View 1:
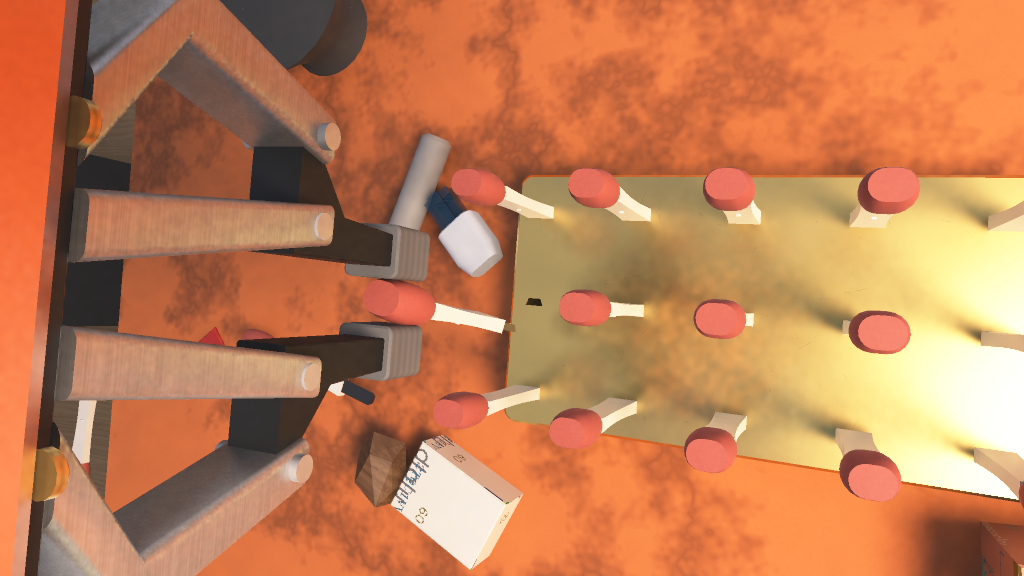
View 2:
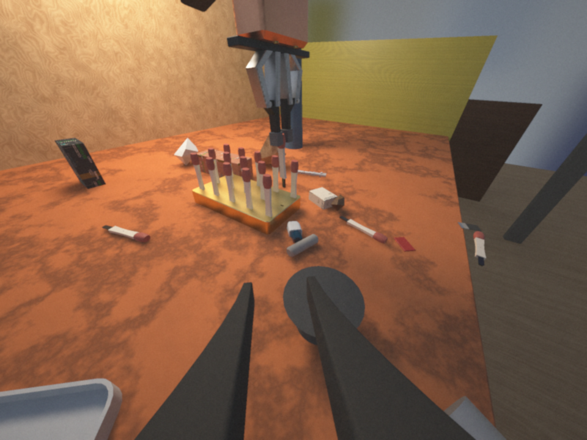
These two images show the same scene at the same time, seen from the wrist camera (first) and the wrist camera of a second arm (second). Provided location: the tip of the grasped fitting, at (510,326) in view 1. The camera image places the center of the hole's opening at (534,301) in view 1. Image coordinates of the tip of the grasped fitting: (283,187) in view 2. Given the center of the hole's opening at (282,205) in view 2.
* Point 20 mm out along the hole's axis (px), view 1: (511,300)
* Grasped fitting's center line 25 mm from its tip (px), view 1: (476,319)
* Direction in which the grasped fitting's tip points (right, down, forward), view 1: [0.38, 0.15, 0.91]
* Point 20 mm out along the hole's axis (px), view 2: (282,193)
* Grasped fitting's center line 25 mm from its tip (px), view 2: (282,171)
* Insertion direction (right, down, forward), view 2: [-0.03, 0.82, 0.58]
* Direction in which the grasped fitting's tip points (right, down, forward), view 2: [0.03, 0.77, 0.64]
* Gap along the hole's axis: 25.1 mm
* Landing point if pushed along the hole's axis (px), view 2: (283,202)
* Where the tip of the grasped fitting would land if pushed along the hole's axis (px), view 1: (538,325)
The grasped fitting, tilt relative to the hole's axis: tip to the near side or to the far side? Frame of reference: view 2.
Far side
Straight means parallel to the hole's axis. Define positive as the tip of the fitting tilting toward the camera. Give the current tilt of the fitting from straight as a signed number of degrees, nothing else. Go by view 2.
-4
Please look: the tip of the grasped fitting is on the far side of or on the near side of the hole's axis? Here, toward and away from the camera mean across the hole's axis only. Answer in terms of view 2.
Far side
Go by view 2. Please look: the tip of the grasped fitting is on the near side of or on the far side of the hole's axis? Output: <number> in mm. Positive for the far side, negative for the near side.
8.1
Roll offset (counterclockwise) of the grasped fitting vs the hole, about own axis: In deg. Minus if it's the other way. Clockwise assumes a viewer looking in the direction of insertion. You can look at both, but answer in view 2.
-11
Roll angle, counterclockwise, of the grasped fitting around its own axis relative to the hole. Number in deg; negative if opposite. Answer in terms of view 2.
-11
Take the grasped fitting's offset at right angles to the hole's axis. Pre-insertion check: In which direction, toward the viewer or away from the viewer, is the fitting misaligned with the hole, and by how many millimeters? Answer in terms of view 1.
Toward the viewer, 1.7 mm
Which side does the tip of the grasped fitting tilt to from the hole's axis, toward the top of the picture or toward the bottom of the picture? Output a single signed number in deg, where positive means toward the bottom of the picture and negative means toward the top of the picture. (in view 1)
6
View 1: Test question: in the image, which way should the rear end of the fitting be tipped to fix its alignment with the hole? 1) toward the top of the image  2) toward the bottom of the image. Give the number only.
2
